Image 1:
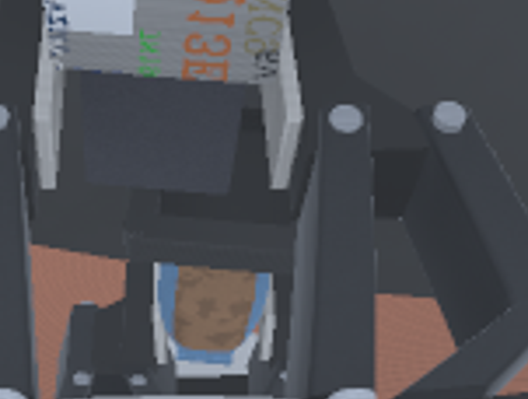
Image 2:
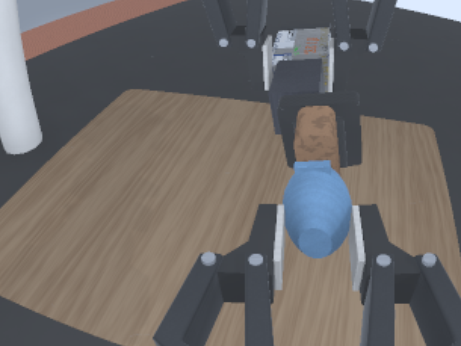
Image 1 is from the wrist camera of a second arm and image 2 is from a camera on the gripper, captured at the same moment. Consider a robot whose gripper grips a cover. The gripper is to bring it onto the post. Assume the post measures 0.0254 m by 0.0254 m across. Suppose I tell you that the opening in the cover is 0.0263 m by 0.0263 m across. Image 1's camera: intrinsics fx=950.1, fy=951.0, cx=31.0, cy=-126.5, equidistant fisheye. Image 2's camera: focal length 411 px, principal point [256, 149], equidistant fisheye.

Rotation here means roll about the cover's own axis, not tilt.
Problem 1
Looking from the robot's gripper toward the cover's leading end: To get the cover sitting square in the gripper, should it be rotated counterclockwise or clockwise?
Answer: Clockwise

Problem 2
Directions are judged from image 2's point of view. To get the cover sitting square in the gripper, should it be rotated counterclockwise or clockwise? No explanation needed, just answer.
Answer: Clockwise

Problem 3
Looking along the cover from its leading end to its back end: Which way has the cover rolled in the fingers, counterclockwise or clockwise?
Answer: Clockwise
